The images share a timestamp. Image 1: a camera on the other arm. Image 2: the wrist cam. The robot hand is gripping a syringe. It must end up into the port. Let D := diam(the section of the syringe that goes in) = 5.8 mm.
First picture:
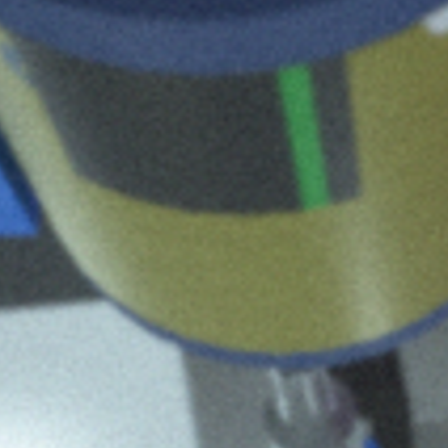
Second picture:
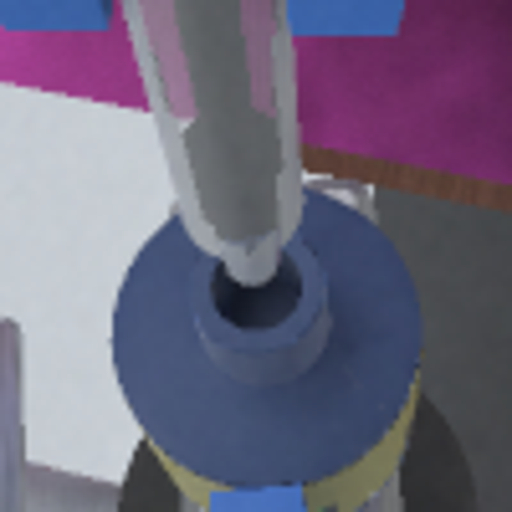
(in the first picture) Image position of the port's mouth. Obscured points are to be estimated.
(317, 257)

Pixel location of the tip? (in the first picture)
(295, 357)

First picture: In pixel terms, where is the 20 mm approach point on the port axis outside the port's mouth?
(335, 351)

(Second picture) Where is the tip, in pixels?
(251, 260)

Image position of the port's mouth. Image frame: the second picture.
(256, 286)

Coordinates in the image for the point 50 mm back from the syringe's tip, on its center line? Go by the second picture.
(212, 35)

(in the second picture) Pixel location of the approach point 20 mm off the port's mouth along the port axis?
(242, 227)

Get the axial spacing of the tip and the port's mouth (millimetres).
23.1 mm

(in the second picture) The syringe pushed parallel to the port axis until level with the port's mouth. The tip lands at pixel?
(266, 325)

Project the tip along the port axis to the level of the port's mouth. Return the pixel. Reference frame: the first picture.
(267, 249)

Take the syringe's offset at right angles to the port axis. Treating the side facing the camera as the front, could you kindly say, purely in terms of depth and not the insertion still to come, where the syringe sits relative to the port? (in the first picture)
Behind it

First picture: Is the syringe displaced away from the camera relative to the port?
Yes

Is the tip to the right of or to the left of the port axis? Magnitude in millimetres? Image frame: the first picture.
left, 3.9 mm

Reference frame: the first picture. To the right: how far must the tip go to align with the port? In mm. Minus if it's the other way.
+3.9

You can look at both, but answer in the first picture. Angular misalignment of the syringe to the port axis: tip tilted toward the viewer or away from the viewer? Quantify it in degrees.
toward, 1°
